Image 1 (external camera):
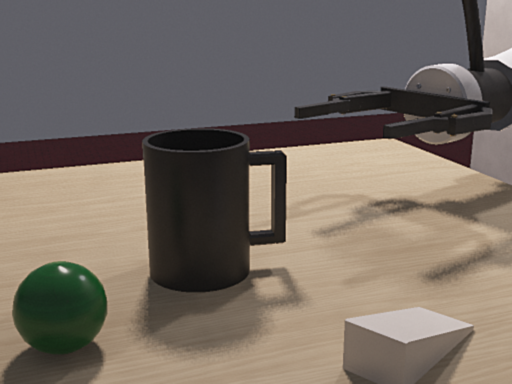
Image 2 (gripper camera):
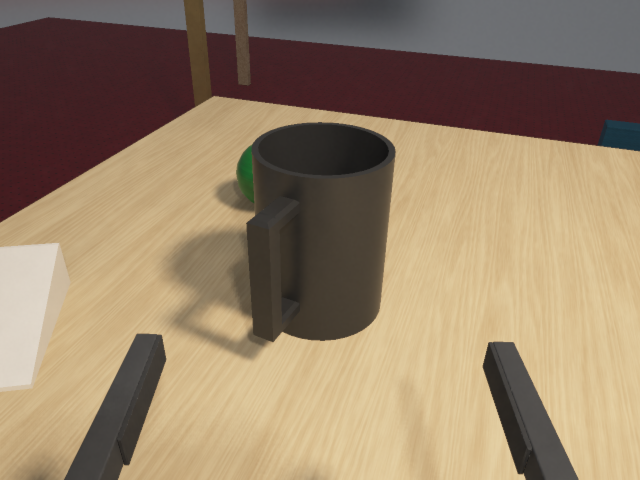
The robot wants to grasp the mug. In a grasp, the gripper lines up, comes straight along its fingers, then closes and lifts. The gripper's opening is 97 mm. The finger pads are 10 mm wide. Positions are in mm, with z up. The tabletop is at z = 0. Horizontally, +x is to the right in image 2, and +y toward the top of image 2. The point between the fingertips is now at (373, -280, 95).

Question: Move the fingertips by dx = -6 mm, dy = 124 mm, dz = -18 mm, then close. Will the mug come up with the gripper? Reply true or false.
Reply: true
